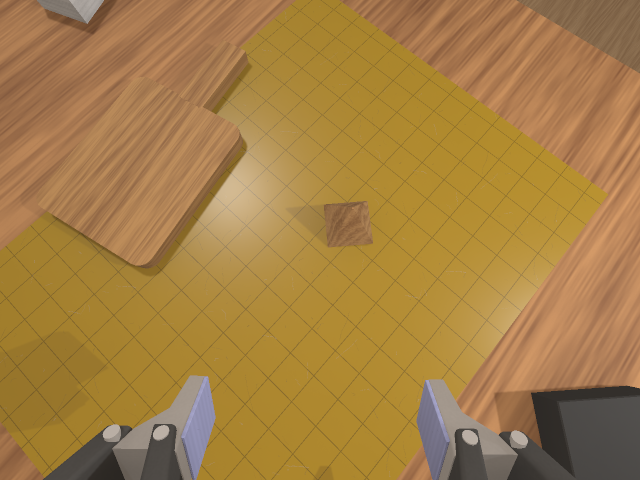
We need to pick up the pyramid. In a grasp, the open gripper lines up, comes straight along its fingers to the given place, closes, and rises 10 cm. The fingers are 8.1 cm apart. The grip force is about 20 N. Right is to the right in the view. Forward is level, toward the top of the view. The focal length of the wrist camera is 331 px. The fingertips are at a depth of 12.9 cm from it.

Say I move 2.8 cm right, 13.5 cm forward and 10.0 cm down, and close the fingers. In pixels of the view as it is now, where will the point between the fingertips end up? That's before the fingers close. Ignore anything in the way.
[353, 182]

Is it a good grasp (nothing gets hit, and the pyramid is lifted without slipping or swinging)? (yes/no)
no
